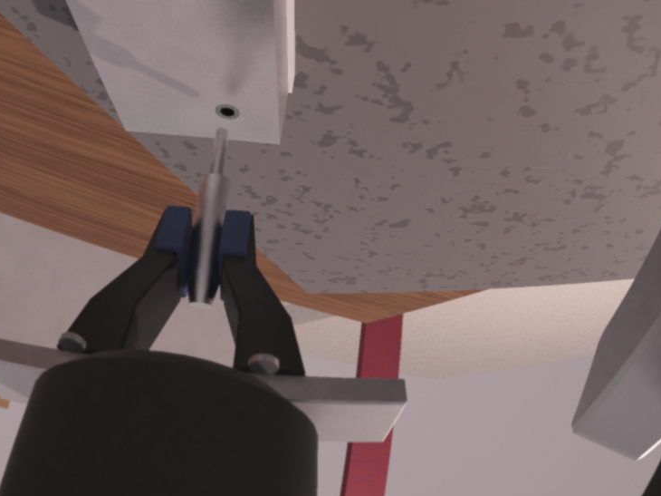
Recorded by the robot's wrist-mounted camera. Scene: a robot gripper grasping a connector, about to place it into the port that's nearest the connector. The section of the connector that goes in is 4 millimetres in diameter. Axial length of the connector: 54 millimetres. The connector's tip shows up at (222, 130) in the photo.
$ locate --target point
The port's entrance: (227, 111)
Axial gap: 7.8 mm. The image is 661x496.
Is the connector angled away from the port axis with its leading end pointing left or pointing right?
Left
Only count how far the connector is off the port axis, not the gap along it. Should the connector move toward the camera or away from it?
away
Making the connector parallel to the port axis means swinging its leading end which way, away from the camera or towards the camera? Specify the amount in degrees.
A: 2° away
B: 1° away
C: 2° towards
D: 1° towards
C
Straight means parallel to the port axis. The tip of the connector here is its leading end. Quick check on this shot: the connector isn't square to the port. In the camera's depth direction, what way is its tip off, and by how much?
Away from the camera, 2°
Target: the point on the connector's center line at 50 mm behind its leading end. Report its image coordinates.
(202, 289)
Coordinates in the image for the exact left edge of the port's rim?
(220, 110)
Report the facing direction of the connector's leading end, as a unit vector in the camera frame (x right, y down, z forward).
[0.08, -0.88, 0.46]
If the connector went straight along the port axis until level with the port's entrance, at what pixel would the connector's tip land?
(227, 109)
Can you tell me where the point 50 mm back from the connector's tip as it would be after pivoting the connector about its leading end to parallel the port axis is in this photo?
(186, 288)
